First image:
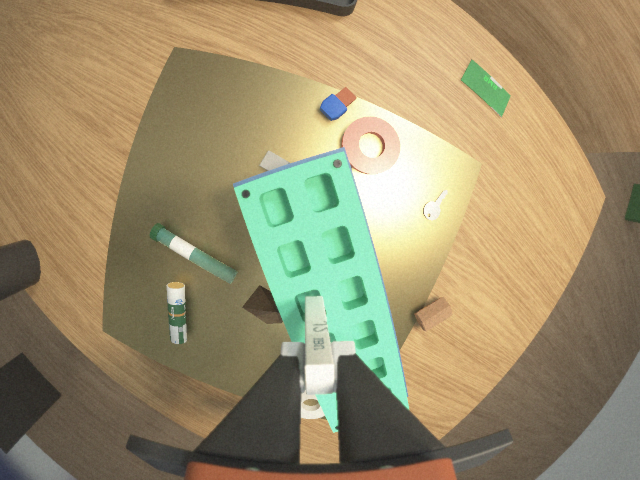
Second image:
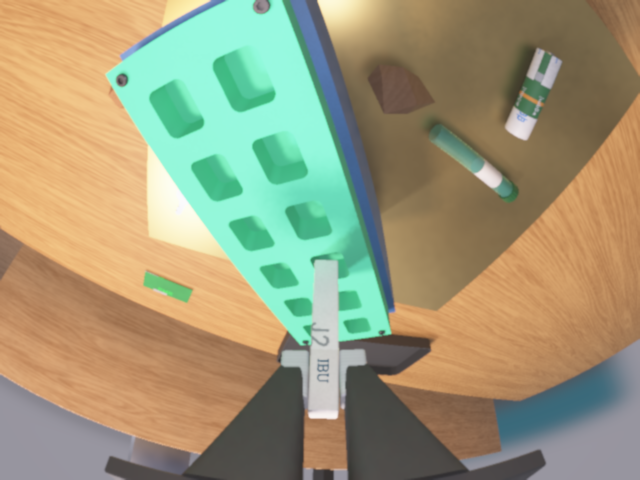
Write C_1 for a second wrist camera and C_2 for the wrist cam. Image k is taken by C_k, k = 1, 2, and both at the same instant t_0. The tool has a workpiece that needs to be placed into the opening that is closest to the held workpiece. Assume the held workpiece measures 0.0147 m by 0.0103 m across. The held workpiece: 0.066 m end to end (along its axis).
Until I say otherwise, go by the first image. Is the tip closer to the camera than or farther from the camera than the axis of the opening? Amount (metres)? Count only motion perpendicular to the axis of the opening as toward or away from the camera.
farther, 0.0002 m
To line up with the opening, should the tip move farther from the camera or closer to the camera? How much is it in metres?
closer, 0.0002 m
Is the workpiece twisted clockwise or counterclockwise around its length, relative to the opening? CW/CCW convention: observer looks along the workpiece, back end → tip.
clockwise
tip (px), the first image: (314, 307)
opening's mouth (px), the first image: (310, 306)
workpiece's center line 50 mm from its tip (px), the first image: (317, 356)
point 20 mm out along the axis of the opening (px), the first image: (311, 322)
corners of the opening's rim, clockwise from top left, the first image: (293, 295), (318, 287), (328, 316), (303, 324)
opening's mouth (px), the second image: (330, 267)
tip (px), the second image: (326, 270)
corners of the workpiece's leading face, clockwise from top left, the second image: (314, 259), (338, 259), (337, 279), (315, 279)
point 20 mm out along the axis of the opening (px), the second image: (330, 303)
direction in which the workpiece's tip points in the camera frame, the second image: [0.03, -0.72, 0.69]
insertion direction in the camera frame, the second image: [0.03, -0.72, 0.69]
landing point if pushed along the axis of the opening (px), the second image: (326, 267)
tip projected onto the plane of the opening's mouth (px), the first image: (314, 306)
